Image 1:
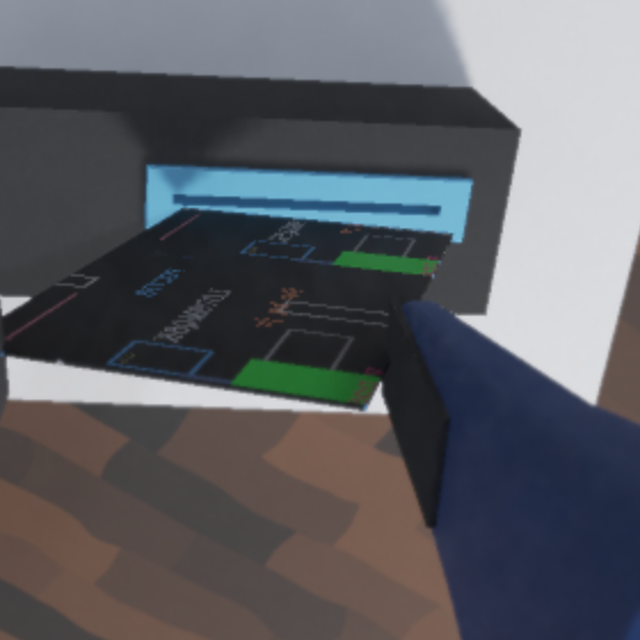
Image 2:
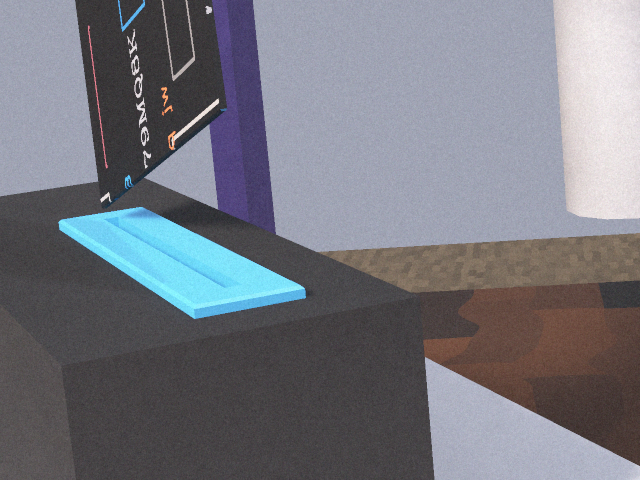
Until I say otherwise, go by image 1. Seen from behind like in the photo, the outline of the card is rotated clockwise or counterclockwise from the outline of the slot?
counterclockwise
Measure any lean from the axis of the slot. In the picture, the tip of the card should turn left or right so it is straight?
left
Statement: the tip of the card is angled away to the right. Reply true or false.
true
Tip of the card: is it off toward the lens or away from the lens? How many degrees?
Away from the lens, 11.8°
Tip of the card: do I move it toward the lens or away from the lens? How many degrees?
Toward the lens, 11.8°
